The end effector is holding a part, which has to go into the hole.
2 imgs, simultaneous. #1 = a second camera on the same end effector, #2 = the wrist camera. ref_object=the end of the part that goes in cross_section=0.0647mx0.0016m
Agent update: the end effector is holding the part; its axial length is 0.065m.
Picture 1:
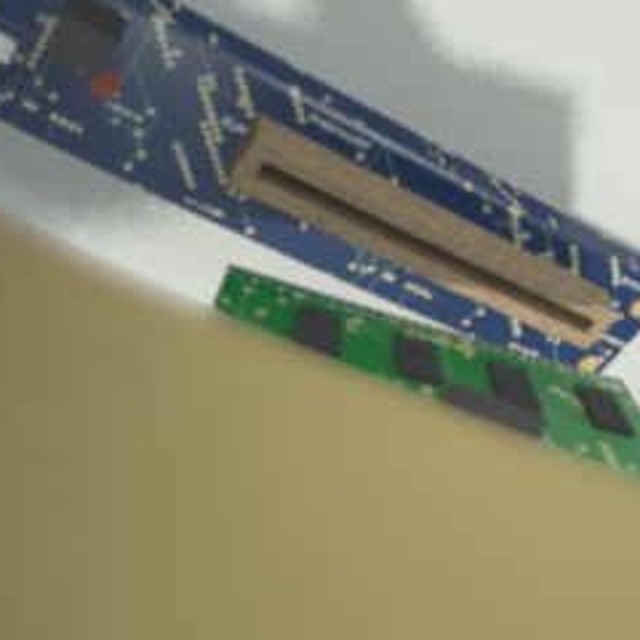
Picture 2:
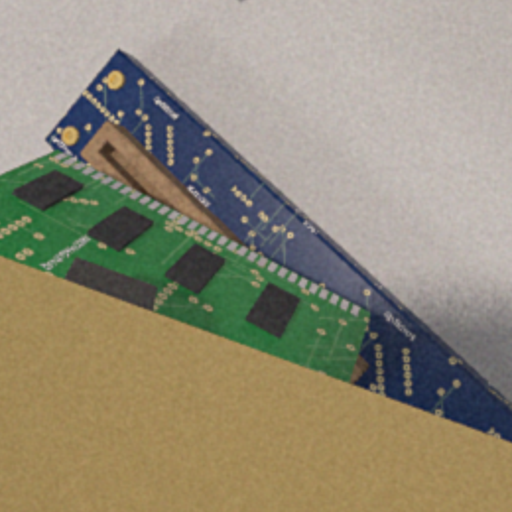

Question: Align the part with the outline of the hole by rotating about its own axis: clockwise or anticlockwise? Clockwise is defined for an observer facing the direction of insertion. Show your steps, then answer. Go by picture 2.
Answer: Across its leading end, its midline runs from (61, 155) to (362, 312)
Matched to the hole, that would run from (77, 124) to (341, 343)
So it's rolled about 13° anticlockwise
Answer: clockwise

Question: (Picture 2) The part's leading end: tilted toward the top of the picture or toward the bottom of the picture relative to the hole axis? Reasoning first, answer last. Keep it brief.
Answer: Leading end at (206, 231)
20 mm back along its center line: (166, 271)
If it were straight, that would be at (161, 227)
The difference has a component of 43.5 px toward the bottom of the picture
At about 6.4 px/mm, that's 43.5 / 6.4 = 6.8 mm
Its back end leans asin(6.8 / 20) = 20° that way, so its leading end points toward the top of the picture
Answer: up

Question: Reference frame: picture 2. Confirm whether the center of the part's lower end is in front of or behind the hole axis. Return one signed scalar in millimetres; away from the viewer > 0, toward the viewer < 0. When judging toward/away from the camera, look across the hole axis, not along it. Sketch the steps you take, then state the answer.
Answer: Picture 2: leading end at (206, 231), hole at (209, 253)
Picture 1: leading end at (430, 329), hole at (440, 257)
Let g be the gap along the axis, d the offset away from picture 2's camera, and s the offset downward in picture 2
s ≈ -4.1 mm
In picture 2 it looks 0.7 mm out along the axis: 0.35 g + 0.94 d + 0.03 s = 0.7
In picture 1 it looks 10.3 mm out along the axis: 0.62 g + 0.09 d - 0.78 s = 10.3
Solving: g = 12.0 mm, d = -3.6 mm
Answer: -3.6

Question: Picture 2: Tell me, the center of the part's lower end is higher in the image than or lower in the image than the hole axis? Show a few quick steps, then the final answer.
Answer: Leading end at (206, 231), hole at (209, 253)
Gap along the axis ≈ 12.1 mm
Pushed straight in, it lands at (228, 233)
Its miss has a component of 20.9 px toward the top of the picture
Scale that way ≈ 5.14 px/mm
Offset = 20.9 / 5.14 = 4.1 mm
Answer: higher

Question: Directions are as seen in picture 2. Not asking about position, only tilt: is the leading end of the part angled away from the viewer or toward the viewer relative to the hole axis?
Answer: away

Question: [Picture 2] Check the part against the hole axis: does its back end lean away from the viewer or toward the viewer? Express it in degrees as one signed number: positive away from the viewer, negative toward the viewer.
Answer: -2
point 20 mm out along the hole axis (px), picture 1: (461, 340)
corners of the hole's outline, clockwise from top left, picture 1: (264, 162), (596, 322), (585, 334), (254, 178)
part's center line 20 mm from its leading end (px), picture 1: (442, 385)
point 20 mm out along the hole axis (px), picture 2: (169, 252)
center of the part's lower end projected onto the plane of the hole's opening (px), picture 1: (419, 281)

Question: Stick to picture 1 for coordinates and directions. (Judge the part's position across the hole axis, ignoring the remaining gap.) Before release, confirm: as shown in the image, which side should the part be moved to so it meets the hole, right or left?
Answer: Right
